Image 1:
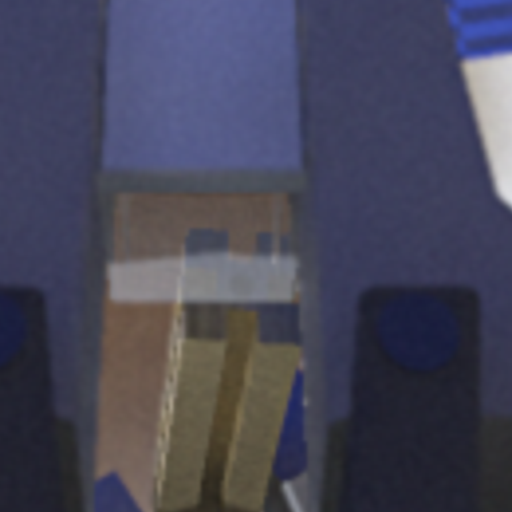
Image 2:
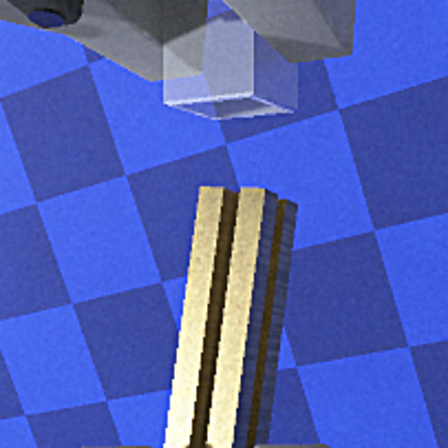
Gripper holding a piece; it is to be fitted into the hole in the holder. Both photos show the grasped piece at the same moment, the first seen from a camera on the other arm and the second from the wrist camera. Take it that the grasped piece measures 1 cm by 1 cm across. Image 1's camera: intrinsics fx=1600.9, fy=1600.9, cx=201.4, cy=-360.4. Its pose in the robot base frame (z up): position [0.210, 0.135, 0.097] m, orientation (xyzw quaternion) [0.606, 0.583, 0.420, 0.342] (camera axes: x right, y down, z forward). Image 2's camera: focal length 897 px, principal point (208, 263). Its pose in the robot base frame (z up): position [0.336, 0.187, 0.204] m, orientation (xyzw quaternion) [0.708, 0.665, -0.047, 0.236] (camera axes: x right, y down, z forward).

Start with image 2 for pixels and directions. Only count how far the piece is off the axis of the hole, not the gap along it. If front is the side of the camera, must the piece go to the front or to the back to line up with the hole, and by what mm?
To the back, 2.7 mm.

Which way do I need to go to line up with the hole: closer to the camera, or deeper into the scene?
Deeper into the scene.

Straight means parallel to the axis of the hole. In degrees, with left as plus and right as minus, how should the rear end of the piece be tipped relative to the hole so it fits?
-8°

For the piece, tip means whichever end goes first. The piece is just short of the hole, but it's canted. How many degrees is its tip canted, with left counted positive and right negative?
-8°

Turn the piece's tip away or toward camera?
toward

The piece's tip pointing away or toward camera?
away

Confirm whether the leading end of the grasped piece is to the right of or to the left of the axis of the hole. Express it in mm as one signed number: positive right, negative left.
2.5

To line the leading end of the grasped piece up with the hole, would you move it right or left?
left
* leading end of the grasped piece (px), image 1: (242, 285)
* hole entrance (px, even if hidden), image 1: (201, 214)
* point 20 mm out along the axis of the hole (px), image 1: (201, 301)
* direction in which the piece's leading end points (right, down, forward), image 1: [0.08, -0.76, -0.65]
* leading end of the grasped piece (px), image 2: (250, 195)
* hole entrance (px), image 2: (231, 108)
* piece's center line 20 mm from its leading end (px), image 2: (230, 341)
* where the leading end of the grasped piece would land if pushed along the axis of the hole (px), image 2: (250, 104)
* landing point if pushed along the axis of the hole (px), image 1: (245, 229)
